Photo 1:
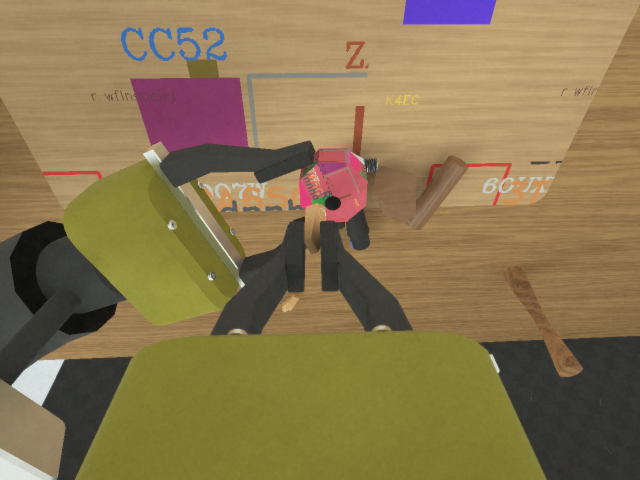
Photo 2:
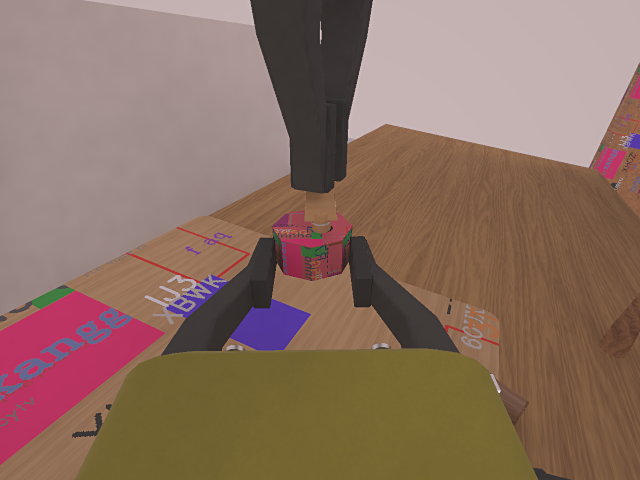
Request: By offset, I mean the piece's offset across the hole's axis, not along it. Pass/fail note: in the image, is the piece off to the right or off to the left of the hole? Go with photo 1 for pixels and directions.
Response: Off to the left
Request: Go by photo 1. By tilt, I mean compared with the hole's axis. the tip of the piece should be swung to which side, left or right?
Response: left
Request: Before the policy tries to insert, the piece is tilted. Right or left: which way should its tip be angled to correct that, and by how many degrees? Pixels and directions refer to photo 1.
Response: Left, 4 degrees
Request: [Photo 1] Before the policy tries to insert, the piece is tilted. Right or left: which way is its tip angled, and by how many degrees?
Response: Right, 4 degrees
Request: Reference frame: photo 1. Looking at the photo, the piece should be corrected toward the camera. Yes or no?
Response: Yes
